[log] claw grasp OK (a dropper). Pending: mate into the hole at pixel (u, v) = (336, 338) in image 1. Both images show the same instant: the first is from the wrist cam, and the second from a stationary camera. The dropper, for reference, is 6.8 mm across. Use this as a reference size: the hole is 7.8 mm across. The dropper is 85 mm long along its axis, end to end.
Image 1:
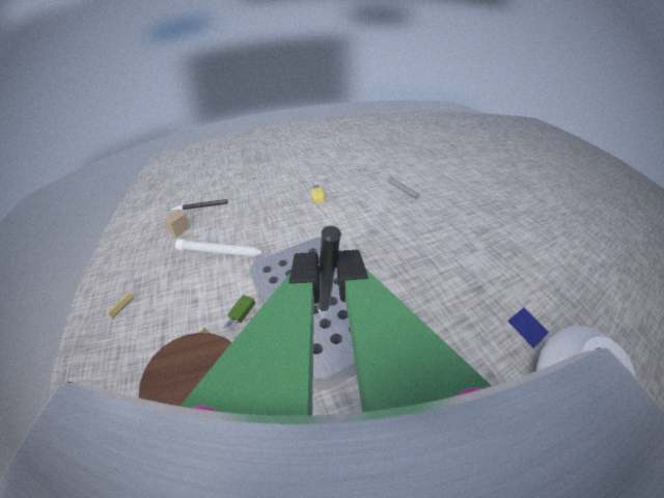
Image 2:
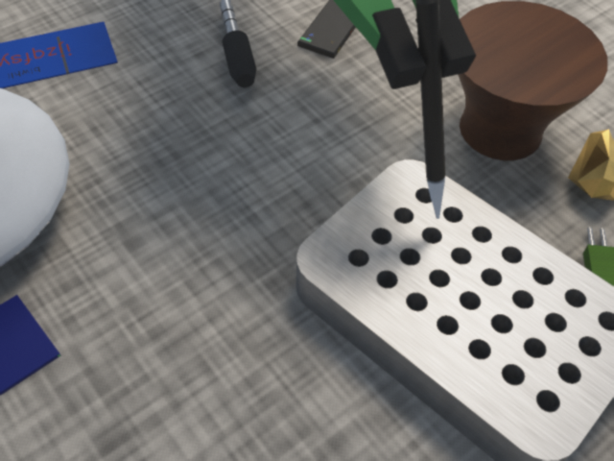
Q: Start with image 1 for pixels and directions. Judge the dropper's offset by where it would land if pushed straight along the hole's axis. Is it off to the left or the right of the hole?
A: left
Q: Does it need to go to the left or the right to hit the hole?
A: right
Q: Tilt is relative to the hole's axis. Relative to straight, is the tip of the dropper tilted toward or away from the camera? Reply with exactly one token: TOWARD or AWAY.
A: AWAY
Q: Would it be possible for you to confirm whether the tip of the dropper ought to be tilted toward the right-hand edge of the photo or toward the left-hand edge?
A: It ought to be tilted toward the right-hand edge.
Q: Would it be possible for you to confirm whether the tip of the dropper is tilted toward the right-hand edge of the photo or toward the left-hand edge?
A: It is tilted toward the left-hand edge.
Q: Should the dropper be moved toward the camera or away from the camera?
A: toward the camera
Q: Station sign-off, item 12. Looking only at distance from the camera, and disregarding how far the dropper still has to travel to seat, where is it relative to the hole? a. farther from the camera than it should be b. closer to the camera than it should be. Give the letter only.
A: a
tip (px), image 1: (322, 317)
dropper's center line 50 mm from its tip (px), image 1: (326, 279)
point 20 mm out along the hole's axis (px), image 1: (335, 320)
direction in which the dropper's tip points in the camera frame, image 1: [-0.07, 0.57, 0.82]
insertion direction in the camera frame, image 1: [0.03, 0.78, 0.62]
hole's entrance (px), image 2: (403, 215)
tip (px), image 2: (437, 217)
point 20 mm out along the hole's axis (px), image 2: (411, 182)
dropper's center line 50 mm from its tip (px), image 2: (432, 99)
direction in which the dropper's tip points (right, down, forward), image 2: [0.15, 0.76, 0.64]
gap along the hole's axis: 8.9 mm
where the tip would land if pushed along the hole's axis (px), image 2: (433, 232)
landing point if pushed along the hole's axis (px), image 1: (323, 325)
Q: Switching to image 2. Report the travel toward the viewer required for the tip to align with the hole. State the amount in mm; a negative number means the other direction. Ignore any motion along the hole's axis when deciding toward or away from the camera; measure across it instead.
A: -4.2
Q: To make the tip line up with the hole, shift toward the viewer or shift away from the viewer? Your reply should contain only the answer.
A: away
